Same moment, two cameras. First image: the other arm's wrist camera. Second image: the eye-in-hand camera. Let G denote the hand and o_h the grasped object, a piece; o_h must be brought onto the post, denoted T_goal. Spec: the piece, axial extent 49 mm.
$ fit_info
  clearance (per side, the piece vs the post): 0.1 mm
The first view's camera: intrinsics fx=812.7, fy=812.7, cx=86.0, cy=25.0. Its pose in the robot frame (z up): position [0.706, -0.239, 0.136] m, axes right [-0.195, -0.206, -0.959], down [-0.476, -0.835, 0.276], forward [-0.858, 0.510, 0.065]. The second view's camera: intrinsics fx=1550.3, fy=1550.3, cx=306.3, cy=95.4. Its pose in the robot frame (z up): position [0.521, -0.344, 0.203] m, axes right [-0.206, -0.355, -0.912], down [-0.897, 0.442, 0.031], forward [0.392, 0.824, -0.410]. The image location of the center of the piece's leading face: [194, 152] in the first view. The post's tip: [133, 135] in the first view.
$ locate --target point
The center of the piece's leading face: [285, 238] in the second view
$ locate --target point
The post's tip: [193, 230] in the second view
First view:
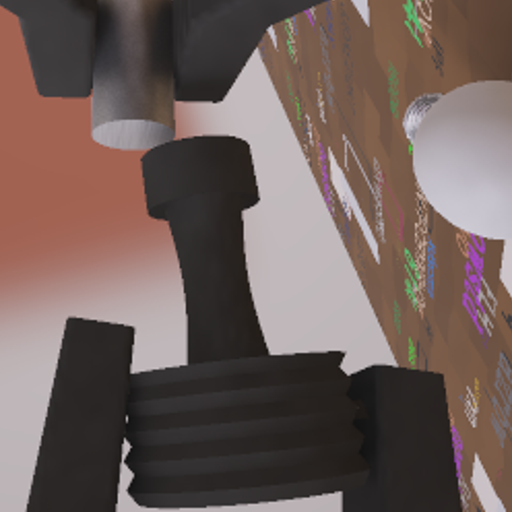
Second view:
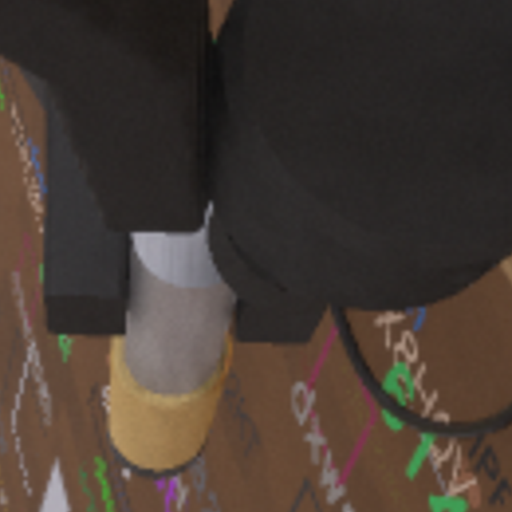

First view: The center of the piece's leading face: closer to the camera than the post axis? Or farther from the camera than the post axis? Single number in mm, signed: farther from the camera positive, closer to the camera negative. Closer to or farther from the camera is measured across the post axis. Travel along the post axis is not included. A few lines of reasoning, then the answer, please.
The first view: leading end at [194, 152], post at [133, 135]
The second view: leading end at [285, 238], post at [193, 230]
Let g be the gap along the axis, d the offset away from the first view's camera, and s the offset to the right in the first view
s ≈ 10.1 mm
In the first view it looks 2.8 mm out along the axis: 0.93 g + 0.36 d - 0.01 s = 2.8
In the second view it looks 0.9 mm out along the axis: 0.35 g - 0.91 d + 0.22 s = 0.9
Solving: g = 2.2 mm, d = 2.3 mm
Final answer: 2.3
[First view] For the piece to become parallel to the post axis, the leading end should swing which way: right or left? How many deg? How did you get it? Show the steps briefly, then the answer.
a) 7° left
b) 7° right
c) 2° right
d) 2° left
Leading end at [194, 152]
30 mm back along its center line: [225, 345]
If it were straight, that would be at [201, 345]
The difference has a component of 24.2 px right
At about 6.77 px/mm, that's 24.2 / 6.77 = 3.6 mm
Its back end leans asin(3.6 / 30) = 7° that way, so its leading end points left
Final answer: b
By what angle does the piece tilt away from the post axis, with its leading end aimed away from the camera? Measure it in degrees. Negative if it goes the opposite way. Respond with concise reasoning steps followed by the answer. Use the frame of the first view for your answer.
Leading end at [194, 152]
30 mm back along its center line: [225, 345]
If it were straight, that would be at [201, 345]
The difference has a component of 1.5 px farther from the camera
At about 0.97 px/mm, that's 1.5 / 0.97 = 1.5 mm
Its back end leans asin(1.5 / 30) = 3° that way, so its leading end points closer to the camera
Final answer: -3
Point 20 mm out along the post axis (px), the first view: [133, 257]
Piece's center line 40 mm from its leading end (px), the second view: [389, 108]
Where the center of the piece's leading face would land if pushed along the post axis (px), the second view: [282, 244]
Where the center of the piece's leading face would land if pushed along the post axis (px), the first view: [194, 140]
